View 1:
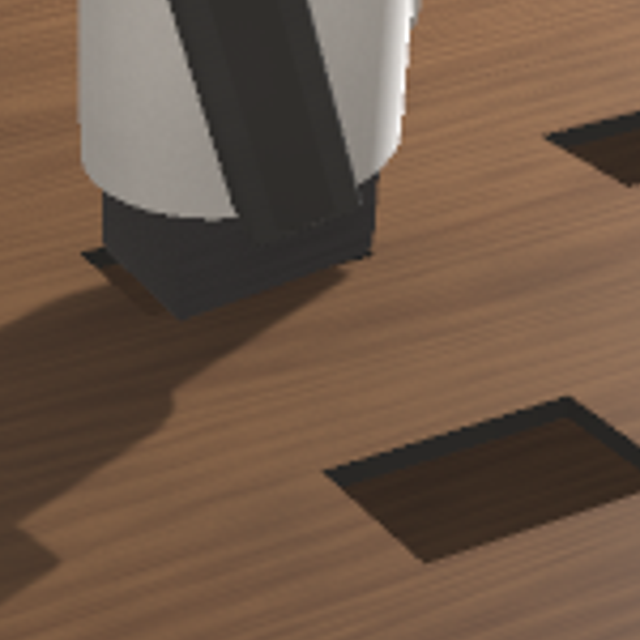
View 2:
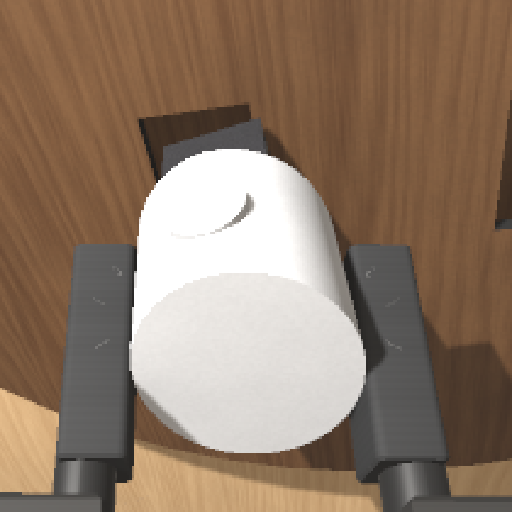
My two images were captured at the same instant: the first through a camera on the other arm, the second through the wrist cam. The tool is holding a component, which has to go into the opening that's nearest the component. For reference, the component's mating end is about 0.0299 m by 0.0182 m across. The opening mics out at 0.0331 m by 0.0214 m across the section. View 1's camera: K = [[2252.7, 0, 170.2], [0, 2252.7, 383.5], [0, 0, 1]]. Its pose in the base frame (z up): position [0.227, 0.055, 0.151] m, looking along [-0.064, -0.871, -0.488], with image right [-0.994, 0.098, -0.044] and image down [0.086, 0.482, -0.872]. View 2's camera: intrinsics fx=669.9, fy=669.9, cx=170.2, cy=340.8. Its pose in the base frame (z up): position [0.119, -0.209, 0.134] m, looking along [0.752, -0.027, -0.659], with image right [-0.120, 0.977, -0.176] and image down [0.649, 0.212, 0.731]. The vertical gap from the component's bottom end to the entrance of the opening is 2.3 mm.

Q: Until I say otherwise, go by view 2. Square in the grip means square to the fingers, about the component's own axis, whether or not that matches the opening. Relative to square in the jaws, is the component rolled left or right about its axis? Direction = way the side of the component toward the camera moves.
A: Left
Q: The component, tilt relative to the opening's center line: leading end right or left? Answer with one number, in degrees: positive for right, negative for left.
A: -9
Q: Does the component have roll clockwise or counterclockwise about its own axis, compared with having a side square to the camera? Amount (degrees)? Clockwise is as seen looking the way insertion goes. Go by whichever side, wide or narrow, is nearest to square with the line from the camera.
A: 11 degrees counterclockwise
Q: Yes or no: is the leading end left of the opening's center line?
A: No
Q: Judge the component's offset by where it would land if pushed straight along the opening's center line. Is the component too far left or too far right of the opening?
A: right
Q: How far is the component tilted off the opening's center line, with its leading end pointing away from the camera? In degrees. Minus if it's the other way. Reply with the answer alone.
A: 2
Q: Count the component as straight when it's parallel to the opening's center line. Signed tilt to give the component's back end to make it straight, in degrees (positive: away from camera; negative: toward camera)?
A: +2°
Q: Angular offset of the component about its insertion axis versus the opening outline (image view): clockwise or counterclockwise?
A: counterclockwise
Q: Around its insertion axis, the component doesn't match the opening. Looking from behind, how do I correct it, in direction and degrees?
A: Clockwise by 5°
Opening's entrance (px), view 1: [226, 254]
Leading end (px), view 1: [237, 253]
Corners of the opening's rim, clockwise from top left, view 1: [78, 253], [296, 197], [376, 255], [149, 316]
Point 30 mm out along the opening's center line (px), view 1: [218, 39]
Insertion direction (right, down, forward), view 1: [0.04, 0.87, 0.49]
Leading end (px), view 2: [232, 194]
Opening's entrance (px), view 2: [209, 186]
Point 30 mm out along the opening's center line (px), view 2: [185, 288]
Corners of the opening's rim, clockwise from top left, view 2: [137, 118], [249, 103], [273, 246], [177, 254]
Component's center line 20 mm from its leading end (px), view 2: [237, 260]
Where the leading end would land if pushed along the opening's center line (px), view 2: [233, 187]
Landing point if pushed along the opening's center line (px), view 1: [238, 269]
